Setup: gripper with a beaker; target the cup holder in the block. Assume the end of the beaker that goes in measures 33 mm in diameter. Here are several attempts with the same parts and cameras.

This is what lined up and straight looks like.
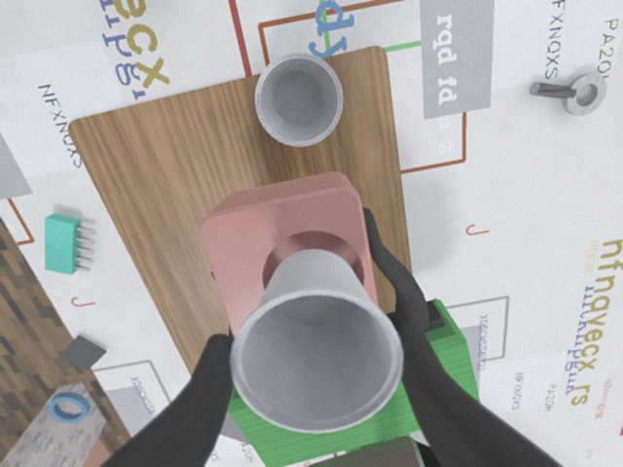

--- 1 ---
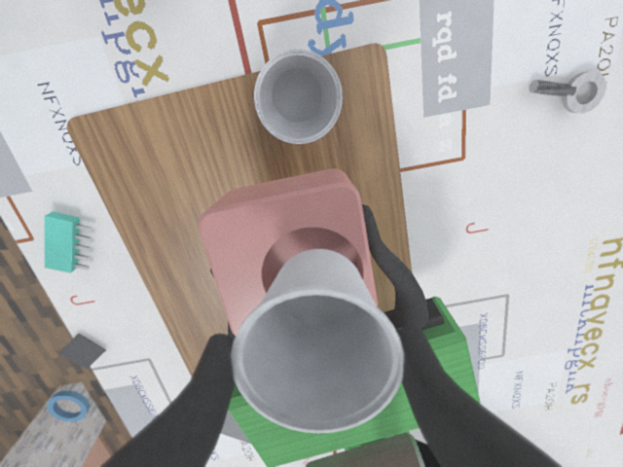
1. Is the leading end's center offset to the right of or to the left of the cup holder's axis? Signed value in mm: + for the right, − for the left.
2.2

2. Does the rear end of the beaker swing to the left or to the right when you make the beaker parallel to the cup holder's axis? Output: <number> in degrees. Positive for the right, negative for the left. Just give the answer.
2.6

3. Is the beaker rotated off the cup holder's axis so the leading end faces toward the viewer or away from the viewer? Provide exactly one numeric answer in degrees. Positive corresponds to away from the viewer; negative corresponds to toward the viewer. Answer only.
0.0
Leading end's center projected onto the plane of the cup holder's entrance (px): [318, 278]
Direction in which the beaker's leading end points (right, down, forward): [0.03, -0.31, 0.95]

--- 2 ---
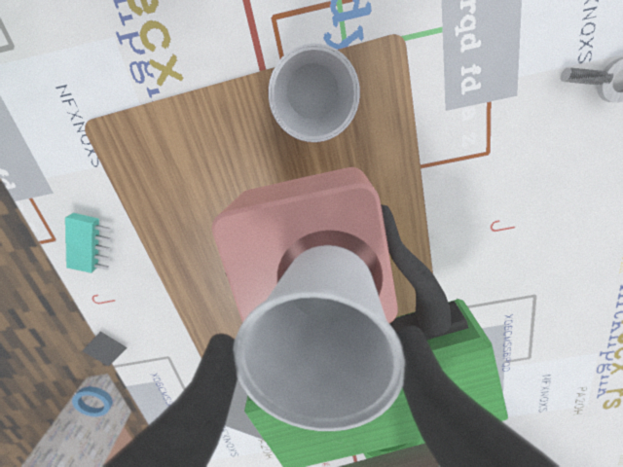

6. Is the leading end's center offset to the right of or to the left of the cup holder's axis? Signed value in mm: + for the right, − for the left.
-0.3

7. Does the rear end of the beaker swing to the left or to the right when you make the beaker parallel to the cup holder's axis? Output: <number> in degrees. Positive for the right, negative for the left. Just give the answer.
5.1

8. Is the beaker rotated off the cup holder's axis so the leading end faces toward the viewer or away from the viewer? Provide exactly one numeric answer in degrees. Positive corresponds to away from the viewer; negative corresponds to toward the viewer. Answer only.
-1.7
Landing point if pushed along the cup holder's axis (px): [328, 280]
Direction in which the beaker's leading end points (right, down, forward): [0.12, -0.35, 0.93]

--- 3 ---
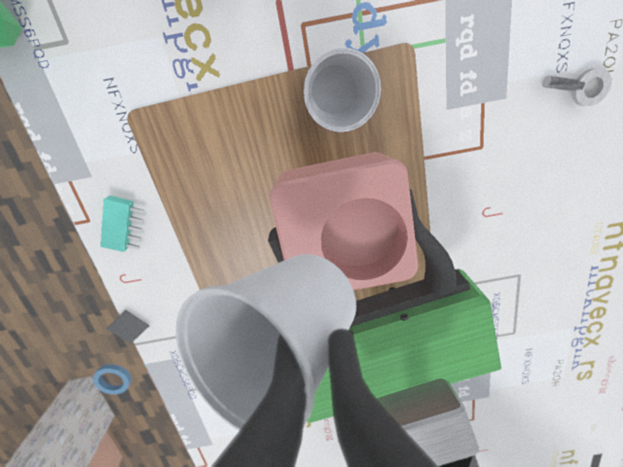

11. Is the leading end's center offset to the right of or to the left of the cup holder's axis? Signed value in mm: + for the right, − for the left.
-25.7

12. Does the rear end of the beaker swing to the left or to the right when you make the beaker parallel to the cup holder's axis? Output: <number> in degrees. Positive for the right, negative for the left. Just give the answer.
28.7
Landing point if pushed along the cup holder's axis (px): [312, 255]
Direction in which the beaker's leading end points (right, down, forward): [0.48, -0.28, 0.83]

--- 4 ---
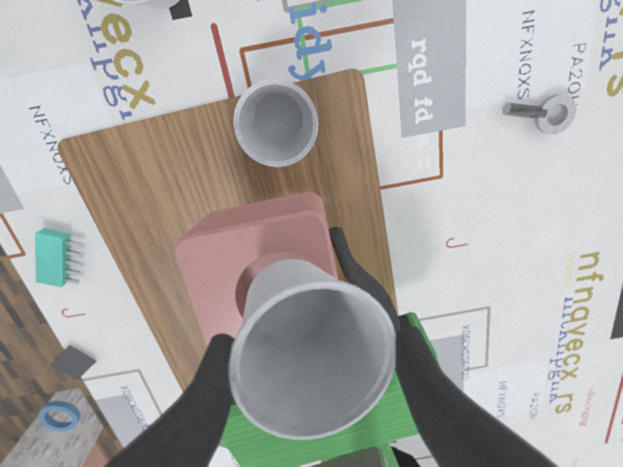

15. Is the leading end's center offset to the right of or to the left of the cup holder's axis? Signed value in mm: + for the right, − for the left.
2.8

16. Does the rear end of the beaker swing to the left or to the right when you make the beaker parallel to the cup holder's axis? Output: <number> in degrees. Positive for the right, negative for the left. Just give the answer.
-11.6

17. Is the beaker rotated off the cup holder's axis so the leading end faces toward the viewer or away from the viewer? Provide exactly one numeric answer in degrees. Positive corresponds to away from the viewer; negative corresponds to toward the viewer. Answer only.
7.5
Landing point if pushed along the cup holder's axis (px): [291, 284]
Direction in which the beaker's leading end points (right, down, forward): [-0.23, -0.19, 0.95]

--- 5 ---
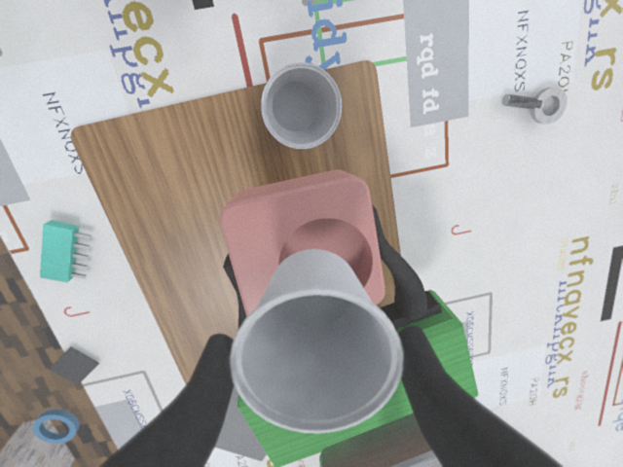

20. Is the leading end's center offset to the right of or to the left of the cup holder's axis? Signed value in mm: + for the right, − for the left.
-7.7

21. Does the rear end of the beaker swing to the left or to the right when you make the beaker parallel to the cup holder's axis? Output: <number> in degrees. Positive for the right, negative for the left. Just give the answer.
4.9

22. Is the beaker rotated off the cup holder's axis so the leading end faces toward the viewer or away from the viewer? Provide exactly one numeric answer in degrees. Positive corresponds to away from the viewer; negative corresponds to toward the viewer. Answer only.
-2.2
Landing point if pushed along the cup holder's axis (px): [309, 271]
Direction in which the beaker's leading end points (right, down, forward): [-0.01, -0.31, 0.95]

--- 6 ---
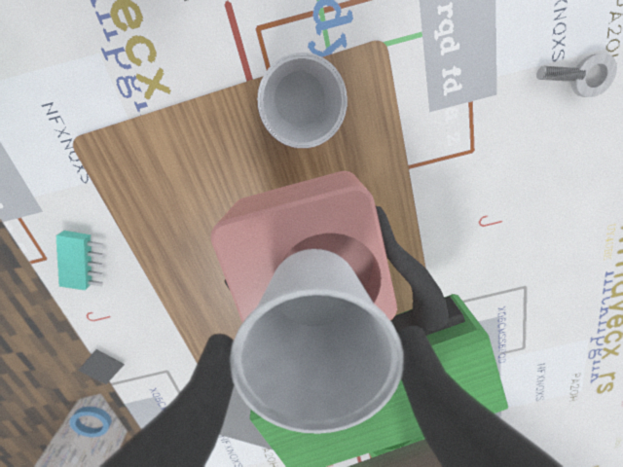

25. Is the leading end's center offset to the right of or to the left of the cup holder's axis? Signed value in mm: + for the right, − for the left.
-6.1

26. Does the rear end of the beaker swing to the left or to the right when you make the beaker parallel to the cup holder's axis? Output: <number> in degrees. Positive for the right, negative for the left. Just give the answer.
0.2

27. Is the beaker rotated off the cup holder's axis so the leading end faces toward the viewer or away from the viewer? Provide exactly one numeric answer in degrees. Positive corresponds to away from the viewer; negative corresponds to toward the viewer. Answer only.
0.0
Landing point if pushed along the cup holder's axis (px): [314, 282]
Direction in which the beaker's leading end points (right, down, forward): [-0.01, -0.31, 0.95]

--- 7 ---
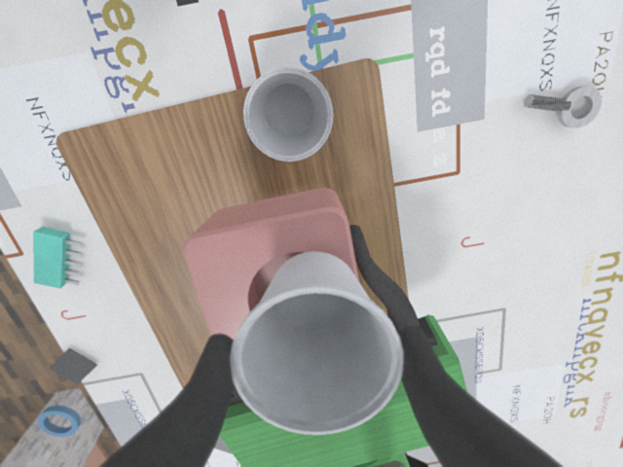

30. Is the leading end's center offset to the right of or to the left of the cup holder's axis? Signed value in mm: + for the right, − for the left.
5.6

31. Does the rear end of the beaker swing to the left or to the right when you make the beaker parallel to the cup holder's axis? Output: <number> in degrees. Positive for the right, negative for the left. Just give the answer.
0.3

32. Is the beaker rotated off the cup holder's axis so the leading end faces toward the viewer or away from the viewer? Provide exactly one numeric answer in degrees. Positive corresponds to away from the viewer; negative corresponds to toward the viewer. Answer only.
1.3
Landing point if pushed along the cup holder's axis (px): [314, 288]
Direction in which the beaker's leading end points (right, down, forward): [-0.01, -0.28, 0.96]
